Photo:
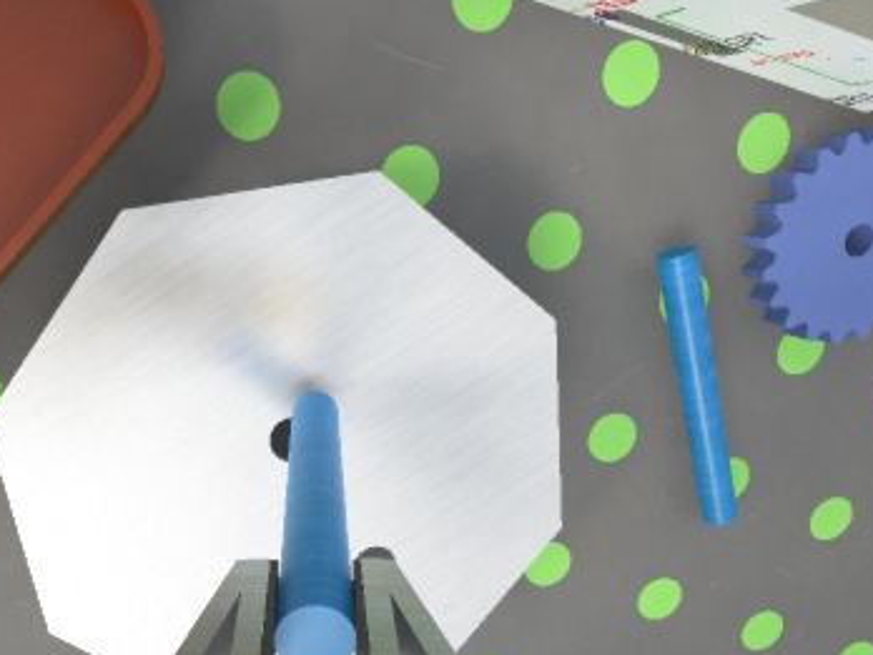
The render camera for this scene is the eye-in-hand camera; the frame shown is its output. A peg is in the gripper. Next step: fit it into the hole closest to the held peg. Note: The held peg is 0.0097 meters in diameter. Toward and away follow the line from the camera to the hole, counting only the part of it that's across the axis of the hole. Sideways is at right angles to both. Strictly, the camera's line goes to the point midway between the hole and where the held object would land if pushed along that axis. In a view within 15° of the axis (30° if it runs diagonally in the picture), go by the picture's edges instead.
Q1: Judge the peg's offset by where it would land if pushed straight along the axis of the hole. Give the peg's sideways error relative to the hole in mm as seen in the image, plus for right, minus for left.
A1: +6.7 mm
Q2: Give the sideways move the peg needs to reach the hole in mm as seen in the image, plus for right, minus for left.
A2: -6.7 mm
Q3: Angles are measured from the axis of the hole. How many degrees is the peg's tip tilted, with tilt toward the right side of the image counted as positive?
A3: 10°
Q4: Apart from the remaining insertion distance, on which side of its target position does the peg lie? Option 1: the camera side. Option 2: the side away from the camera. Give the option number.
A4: 1
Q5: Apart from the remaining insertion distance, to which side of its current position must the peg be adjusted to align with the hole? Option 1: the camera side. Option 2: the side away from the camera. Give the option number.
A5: 2
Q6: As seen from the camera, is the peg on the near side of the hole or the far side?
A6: near
